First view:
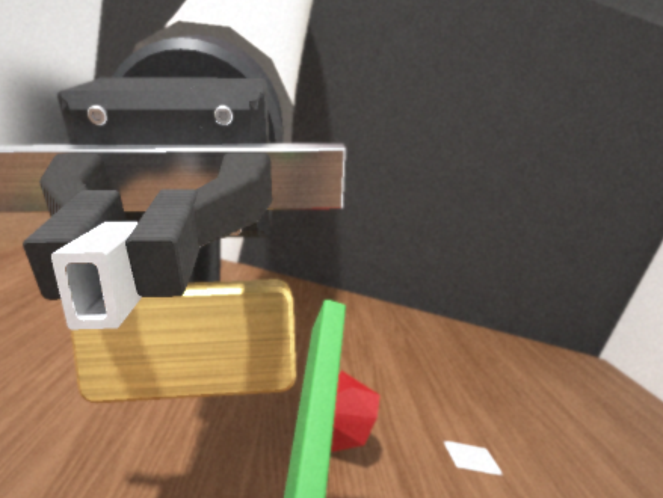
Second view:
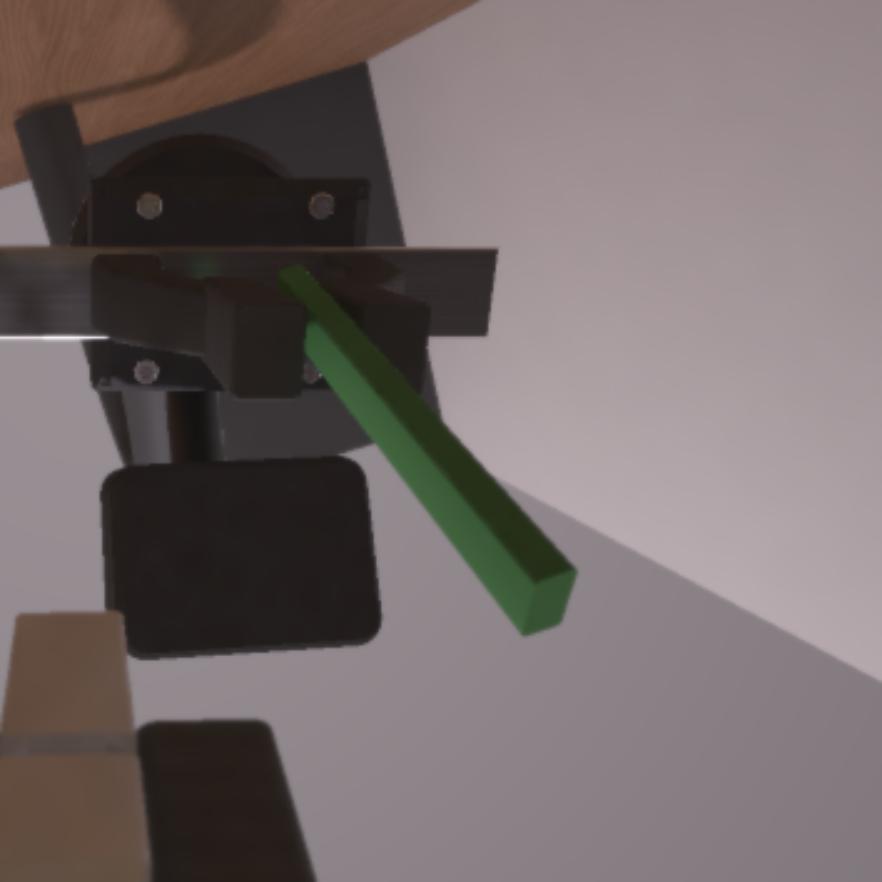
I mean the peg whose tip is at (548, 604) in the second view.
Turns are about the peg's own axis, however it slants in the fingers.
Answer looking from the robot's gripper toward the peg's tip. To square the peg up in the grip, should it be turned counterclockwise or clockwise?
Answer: counterclockwise
